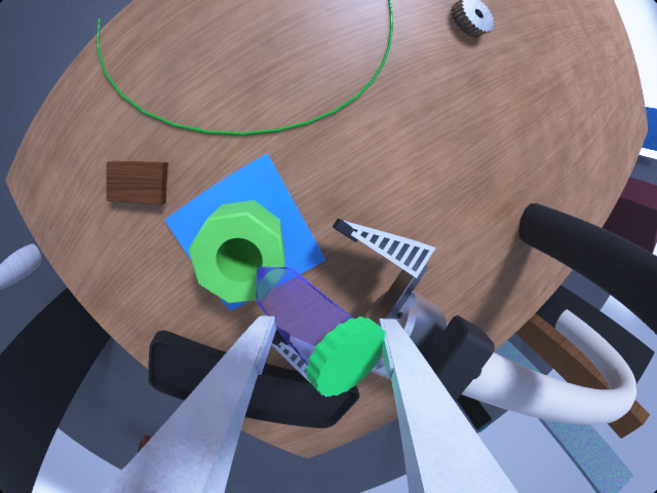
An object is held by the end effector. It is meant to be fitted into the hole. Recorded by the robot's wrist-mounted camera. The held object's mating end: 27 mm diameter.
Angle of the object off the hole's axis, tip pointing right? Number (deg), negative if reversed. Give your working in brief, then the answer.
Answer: Tip at (261, 271)
50 mm back along its center line: (304, 316)
If it were straight, that would be at (256, 322)
The difference has a component of 47.2 px right
At about 2.24 px/mm, that's 47.2 / 2.24 = 21.1 mm
Its tail end leans asin(21.1 / 50) = 25° that way, so its tip points left
Final answer: -25
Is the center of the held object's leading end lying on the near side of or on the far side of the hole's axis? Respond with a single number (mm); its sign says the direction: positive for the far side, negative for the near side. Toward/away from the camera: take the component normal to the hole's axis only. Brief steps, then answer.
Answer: Tip at (261, 271), hole at (239, 260)
Gap along the axis ≈ 7.5 mm
Pushed straight in, it lands at (262, 266)
Its miss has a component of 0.1 px to the far side
Scale that way ≈ 1.45 px/mm
Offset = 0.1 / 1.45 = 0.1 mm
Final answer: 0.1
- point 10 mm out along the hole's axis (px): (236, 267)
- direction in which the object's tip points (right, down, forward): [-0.59, -0.33, 0.74]
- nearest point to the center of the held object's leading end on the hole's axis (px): (237, 265)
